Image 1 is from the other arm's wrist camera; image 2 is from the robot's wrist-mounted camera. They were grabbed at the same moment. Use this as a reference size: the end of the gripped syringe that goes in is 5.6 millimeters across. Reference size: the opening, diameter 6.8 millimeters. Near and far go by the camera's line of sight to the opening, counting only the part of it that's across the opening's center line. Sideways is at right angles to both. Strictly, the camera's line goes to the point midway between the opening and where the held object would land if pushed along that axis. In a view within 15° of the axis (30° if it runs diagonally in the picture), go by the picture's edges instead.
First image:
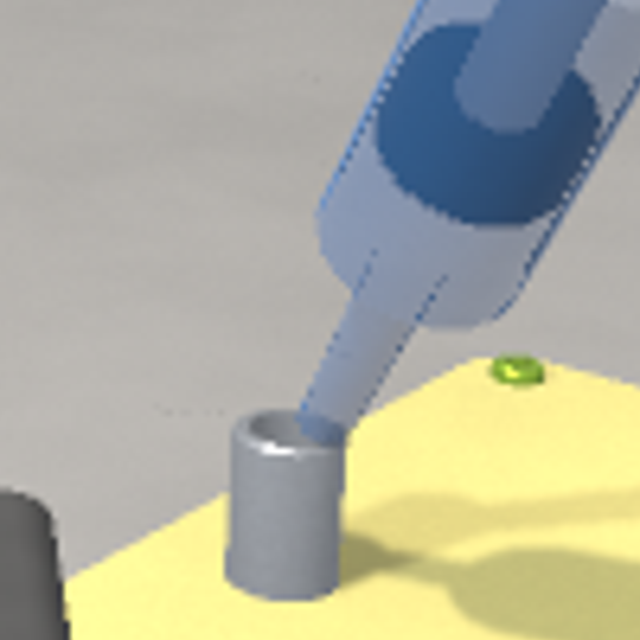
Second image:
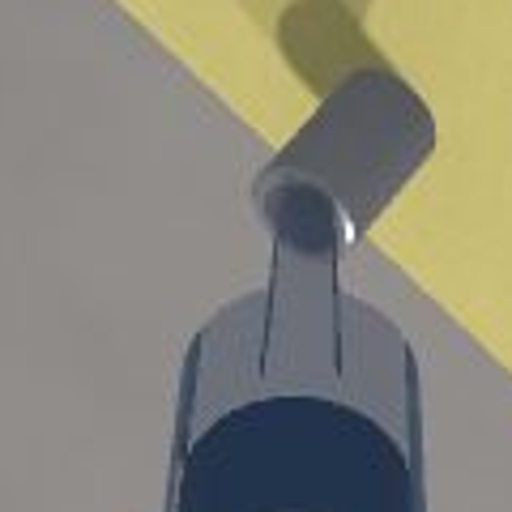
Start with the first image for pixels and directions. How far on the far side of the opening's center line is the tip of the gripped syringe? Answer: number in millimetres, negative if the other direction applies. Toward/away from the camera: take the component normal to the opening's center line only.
-1.5
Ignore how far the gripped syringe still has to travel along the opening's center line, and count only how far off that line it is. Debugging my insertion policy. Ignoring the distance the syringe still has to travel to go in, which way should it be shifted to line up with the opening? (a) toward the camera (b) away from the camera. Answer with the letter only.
b
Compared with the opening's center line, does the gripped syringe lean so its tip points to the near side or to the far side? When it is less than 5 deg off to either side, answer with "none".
Far side
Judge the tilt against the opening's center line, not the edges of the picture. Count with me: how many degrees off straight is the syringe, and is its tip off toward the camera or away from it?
30.4 degrees, away from the camera.
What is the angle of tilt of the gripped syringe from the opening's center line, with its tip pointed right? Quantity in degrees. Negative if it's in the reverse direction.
-14.6
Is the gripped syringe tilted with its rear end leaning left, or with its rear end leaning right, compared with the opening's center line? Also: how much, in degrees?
Right, 14.6 deg
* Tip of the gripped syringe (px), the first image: (324, 422)
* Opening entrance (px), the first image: (289, 428)
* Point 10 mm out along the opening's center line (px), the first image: (296, 317)
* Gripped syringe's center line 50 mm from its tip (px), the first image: (539, 21)
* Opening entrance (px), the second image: (299, 218)
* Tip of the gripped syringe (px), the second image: (306, 210)
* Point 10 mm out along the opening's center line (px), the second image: (231, 297)
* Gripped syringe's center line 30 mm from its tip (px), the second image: (298, 438)
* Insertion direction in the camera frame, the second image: [0.52, -0.71, 0.47]
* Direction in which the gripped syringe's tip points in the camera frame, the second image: [0.02, -0.67, 0.75]
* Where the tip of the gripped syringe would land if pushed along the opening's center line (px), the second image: (315, 199)
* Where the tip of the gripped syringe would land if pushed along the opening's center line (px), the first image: (323, 438)
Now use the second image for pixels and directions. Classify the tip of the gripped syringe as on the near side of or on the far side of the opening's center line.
Near side
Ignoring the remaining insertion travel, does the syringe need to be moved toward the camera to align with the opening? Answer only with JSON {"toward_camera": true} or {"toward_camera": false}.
{"toward_camera": false}
